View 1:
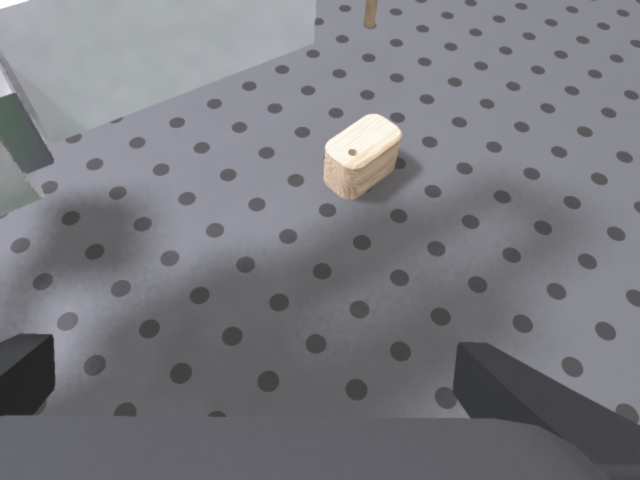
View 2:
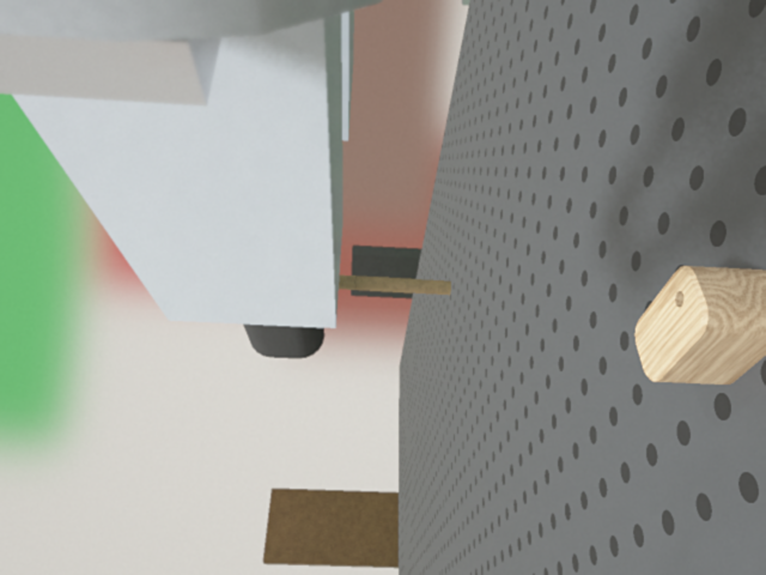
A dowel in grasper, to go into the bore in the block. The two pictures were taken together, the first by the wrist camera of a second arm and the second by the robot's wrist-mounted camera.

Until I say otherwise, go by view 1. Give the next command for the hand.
It's lined up and straight, so slide it straight in.
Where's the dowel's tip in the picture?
(368, 24)
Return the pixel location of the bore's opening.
(352, 152)
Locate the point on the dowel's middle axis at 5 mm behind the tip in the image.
(370, 12)
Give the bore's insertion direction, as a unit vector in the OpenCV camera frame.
[-0.02, 0.57, 0.82]
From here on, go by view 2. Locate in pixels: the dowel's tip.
(450, 287)
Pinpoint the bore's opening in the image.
(679, 299)
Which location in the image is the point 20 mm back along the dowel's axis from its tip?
(380, 284)
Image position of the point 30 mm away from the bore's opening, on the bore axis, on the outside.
(577, 294)
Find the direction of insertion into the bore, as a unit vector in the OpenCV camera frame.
[1.00, 0.05, 0.04]
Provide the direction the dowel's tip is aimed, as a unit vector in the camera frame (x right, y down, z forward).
[1.00, 0.05, 0.05]
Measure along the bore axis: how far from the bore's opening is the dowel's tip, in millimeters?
67 mm
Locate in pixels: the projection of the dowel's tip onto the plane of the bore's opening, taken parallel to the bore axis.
(679, 299)
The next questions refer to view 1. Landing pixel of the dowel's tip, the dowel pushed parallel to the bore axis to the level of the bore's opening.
(352, 152)
